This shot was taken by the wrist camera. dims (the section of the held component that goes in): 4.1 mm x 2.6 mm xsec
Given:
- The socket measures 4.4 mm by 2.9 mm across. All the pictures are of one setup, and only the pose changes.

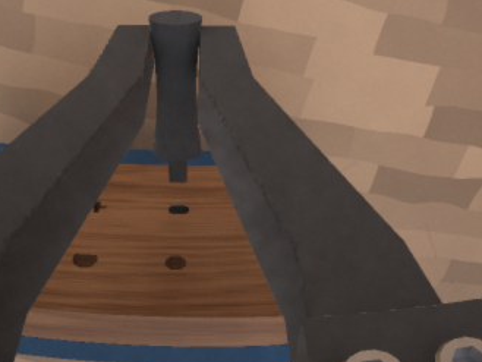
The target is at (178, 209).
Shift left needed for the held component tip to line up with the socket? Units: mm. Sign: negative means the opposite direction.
0.0
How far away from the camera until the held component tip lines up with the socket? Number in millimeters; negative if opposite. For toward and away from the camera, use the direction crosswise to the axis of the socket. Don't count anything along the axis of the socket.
0.0
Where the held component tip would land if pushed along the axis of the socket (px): (178, 209)

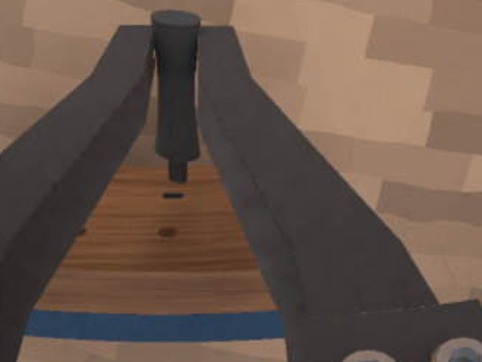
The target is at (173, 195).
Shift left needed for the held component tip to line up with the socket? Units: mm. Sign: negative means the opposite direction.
1.2
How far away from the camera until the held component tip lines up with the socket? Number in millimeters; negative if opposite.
-1.0
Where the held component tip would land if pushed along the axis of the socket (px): (178, 193)

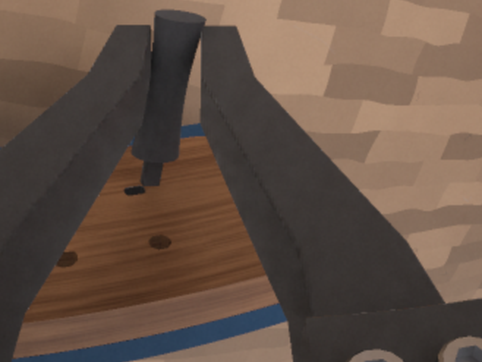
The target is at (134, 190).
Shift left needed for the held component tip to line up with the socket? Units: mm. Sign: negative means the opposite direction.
3.2
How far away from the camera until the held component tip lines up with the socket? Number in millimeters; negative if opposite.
-1.2
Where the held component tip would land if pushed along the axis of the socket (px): (149, 187)

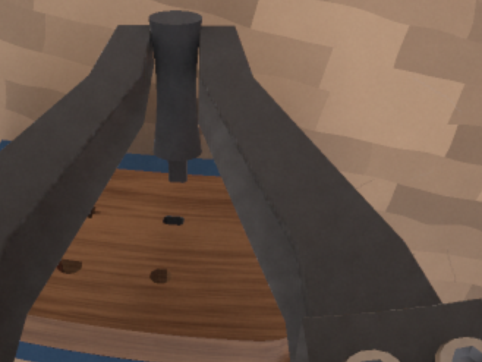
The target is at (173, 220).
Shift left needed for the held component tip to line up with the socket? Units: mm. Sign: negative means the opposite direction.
1.2
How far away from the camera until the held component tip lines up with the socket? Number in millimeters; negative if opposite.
-4.8
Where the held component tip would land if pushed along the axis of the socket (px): (178, 207)

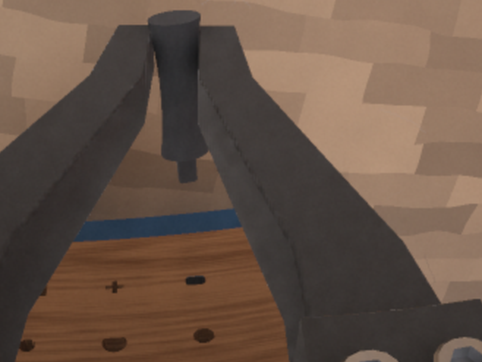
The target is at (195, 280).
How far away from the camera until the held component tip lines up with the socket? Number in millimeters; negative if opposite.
-6.9
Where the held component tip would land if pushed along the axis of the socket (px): (194, 261)

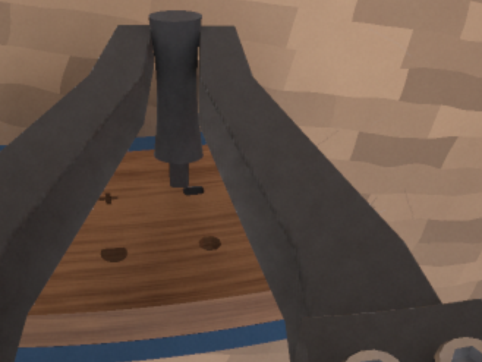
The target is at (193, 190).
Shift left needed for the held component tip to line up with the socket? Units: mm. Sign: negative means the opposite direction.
-3.1
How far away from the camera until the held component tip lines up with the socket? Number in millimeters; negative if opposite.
0.5
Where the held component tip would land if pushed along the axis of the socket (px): (179, 192)

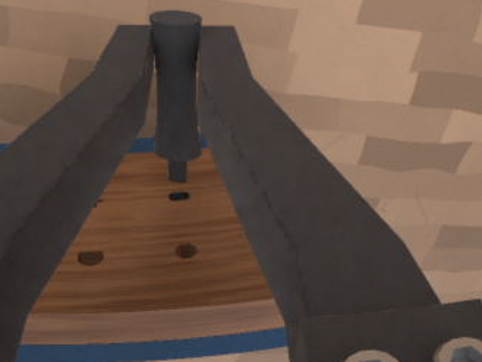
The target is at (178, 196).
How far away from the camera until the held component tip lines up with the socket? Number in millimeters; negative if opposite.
-2.4
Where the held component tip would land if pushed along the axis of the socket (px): (178, 189)

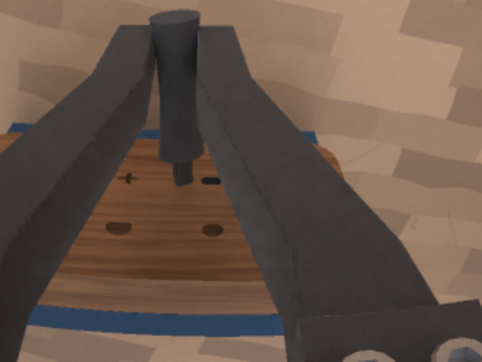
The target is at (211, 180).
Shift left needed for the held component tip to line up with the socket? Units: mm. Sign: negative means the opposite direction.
-6.2
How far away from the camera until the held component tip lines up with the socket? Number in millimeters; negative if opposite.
3.1
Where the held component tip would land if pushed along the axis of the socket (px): (183, 187)
